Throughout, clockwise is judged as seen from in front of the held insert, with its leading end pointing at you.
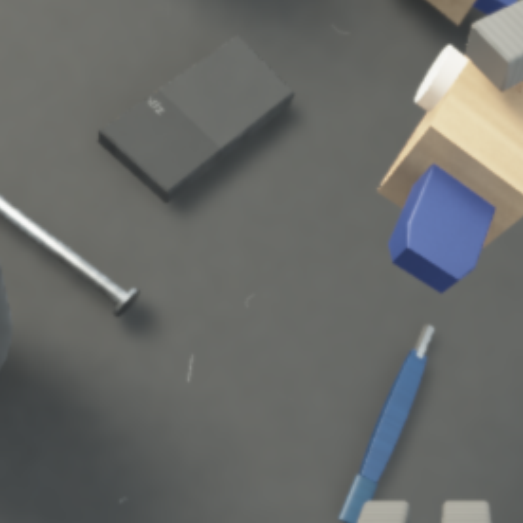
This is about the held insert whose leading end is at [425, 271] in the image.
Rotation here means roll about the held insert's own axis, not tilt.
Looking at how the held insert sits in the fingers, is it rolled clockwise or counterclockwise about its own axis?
clockwise
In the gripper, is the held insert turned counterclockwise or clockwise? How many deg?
clockwise, 20 degrees
